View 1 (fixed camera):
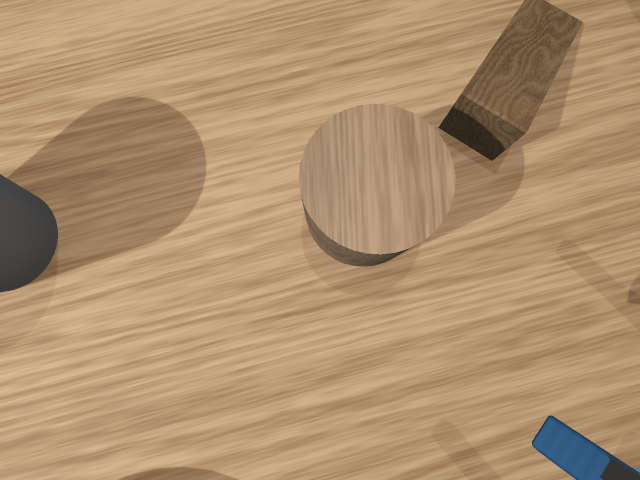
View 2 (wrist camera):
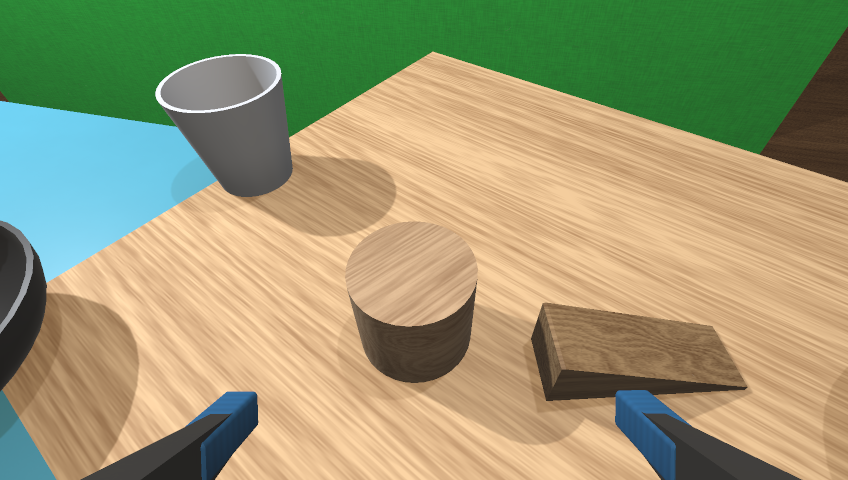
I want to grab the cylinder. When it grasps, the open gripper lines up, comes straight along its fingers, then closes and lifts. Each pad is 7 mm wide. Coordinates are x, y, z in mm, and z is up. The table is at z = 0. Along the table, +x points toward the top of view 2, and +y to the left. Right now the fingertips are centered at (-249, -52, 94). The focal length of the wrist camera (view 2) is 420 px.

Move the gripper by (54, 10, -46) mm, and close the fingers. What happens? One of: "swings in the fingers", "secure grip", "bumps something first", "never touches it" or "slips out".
slips out
